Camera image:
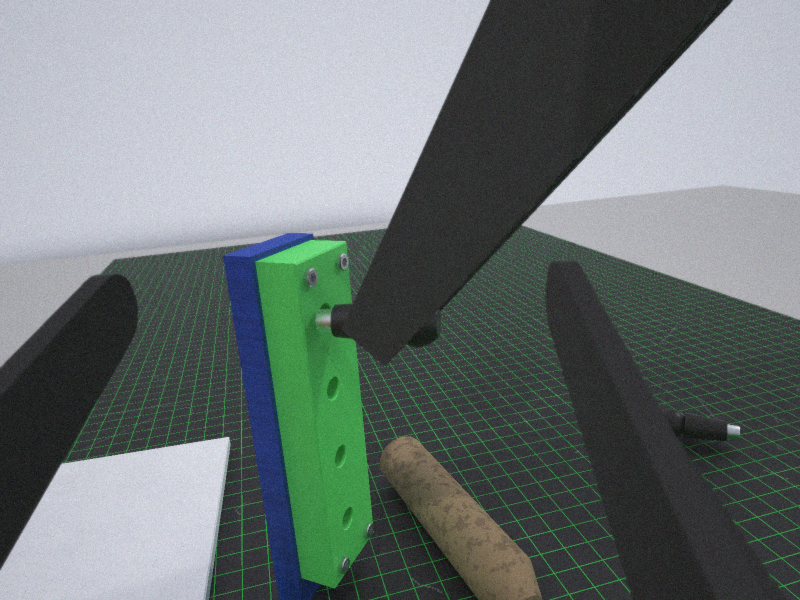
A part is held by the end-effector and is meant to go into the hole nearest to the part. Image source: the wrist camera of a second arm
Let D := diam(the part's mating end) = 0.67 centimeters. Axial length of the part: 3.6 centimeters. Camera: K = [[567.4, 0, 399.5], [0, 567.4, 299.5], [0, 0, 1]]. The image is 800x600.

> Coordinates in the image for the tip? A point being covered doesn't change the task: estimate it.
(319, 320)
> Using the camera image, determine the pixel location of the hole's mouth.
(325, 315)
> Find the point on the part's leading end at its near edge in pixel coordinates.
(315, 320)
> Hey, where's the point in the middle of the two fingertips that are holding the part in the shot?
(382, 332)
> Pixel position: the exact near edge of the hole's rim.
(319, 314)
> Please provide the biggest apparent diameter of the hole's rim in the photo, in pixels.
23 px
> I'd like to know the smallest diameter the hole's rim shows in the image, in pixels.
12 px
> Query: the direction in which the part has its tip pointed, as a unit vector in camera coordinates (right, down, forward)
[-0.98, -0.01, 0.22]
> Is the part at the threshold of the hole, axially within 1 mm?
yes
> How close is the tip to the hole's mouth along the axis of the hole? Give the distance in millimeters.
0.8 mm
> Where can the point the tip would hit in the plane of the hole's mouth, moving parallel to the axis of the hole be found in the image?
(316, 320)
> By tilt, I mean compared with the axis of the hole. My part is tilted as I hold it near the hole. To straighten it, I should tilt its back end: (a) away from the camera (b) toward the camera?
b
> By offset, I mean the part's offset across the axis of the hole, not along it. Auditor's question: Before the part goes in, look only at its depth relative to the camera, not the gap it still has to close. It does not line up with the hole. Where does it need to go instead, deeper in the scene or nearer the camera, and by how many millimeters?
Deeper in the scene, 4.6 mm
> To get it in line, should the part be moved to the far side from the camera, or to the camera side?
To the far side from the camera, 4.6 mm.
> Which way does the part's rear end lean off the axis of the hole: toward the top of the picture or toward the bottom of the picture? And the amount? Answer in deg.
up, 4°
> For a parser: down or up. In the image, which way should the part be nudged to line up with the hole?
up
